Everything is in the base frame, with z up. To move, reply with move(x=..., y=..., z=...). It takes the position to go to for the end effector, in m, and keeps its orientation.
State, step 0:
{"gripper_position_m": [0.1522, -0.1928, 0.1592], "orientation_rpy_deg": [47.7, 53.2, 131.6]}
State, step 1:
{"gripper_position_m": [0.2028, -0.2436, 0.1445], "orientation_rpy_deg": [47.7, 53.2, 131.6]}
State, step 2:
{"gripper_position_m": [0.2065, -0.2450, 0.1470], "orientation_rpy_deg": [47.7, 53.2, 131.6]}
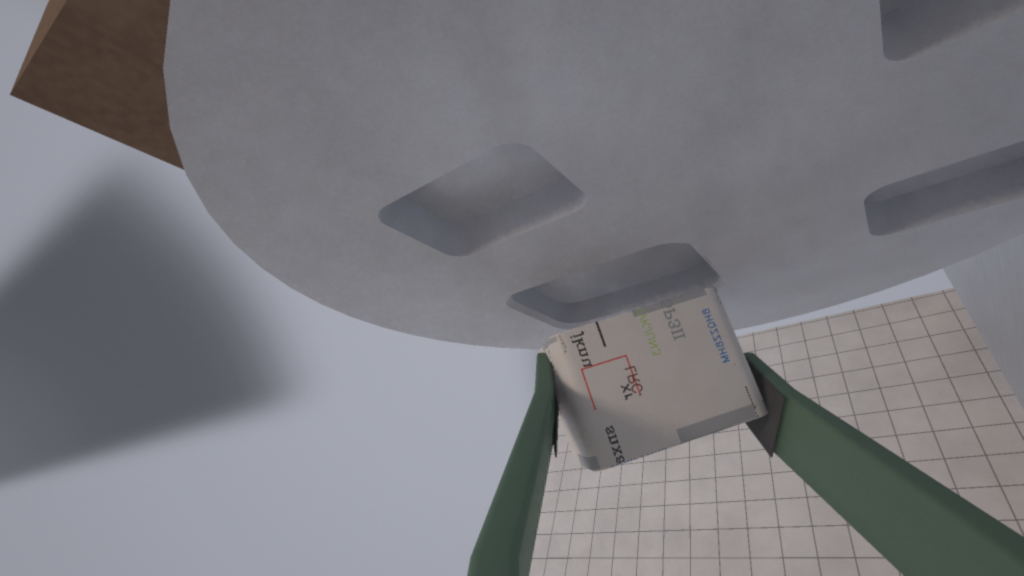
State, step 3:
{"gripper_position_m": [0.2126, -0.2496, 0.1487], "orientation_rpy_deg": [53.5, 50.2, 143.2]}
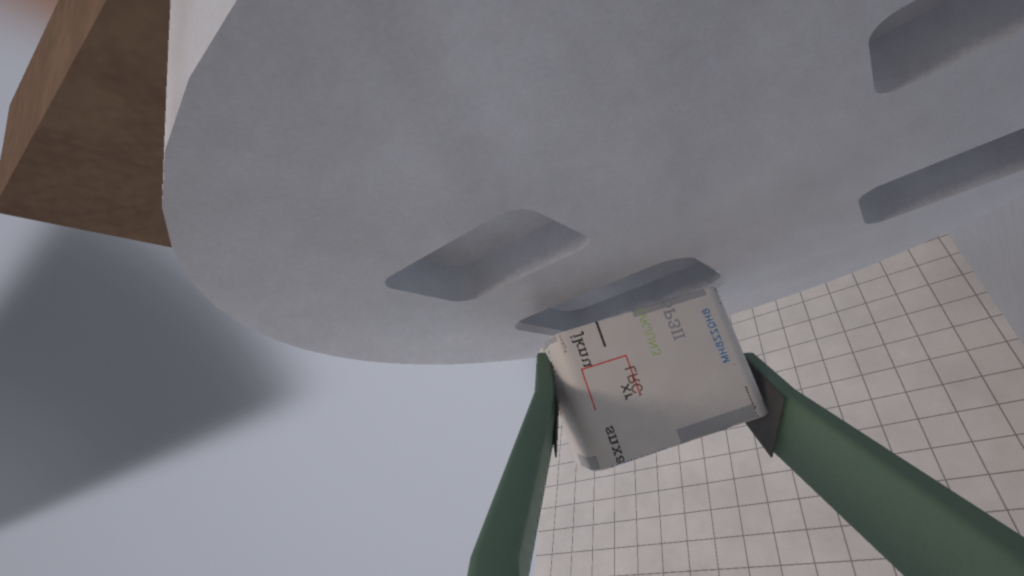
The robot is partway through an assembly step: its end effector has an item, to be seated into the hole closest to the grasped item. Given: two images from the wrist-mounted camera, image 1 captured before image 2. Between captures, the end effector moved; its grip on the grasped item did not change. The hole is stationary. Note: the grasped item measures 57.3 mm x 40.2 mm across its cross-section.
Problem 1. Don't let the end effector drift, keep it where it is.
move(x=0.2126, y=-0.2496, z=0.1487)
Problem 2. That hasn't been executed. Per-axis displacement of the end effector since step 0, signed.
[0.0604, -0.0568, -0.0105]
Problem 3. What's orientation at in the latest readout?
[53.5, 50.2, 143.2]
